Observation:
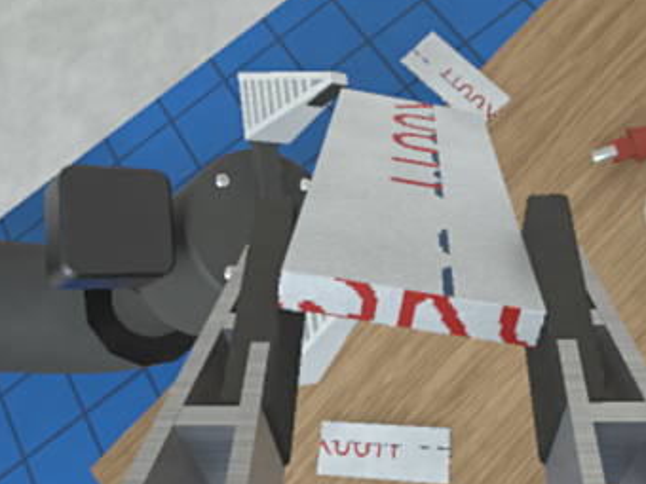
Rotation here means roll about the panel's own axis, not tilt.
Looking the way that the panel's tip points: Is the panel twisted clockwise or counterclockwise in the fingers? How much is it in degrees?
clockwise, 11.2°
